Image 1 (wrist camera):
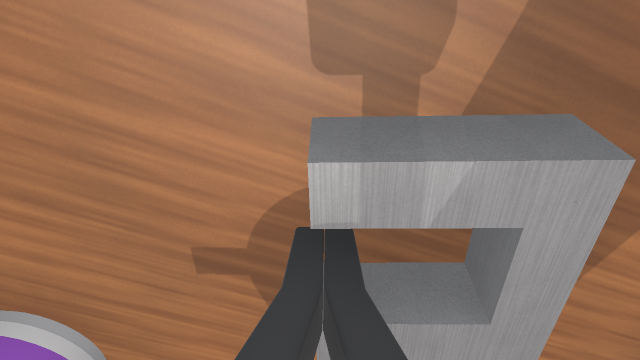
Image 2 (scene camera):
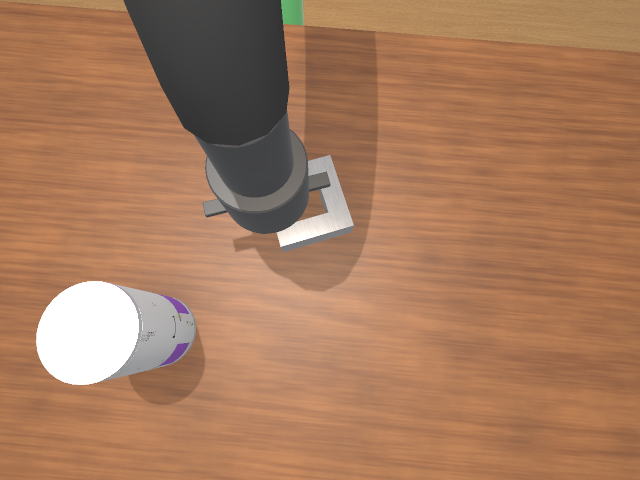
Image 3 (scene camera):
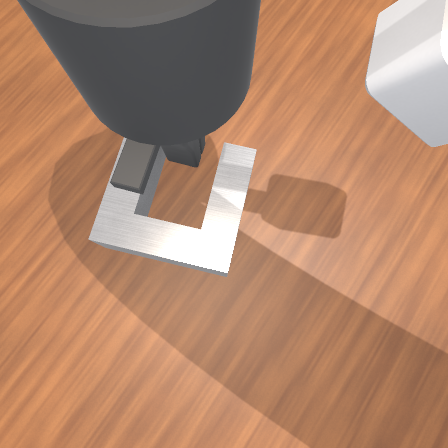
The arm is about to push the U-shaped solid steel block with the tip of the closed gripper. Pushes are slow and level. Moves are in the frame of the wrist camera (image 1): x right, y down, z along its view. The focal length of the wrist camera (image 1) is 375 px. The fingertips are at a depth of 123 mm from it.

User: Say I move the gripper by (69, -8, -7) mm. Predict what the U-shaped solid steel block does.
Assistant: It slides along with almost no turn.

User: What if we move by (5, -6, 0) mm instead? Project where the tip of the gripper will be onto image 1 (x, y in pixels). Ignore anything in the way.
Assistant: (338, 231)

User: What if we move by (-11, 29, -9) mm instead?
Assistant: (289, 353)
